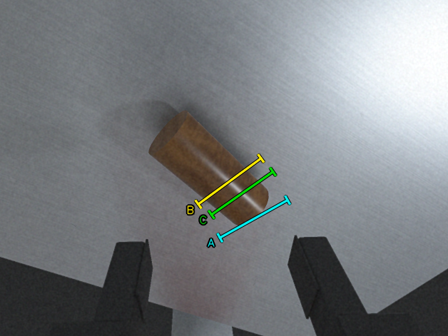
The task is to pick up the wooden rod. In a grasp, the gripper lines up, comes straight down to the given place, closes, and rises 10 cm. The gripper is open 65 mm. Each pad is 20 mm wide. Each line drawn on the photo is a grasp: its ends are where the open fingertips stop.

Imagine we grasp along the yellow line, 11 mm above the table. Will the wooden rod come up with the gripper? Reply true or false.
true
